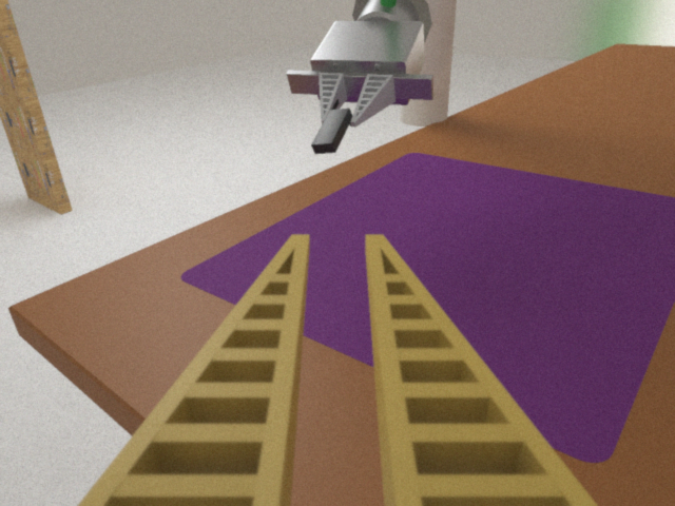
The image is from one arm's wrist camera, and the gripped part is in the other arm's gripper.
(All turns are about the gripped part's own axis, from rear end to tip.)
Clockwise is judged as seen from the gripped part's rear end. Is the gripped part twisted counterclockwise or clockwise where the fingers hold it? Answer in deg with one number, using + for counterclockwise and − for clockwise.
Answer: -10
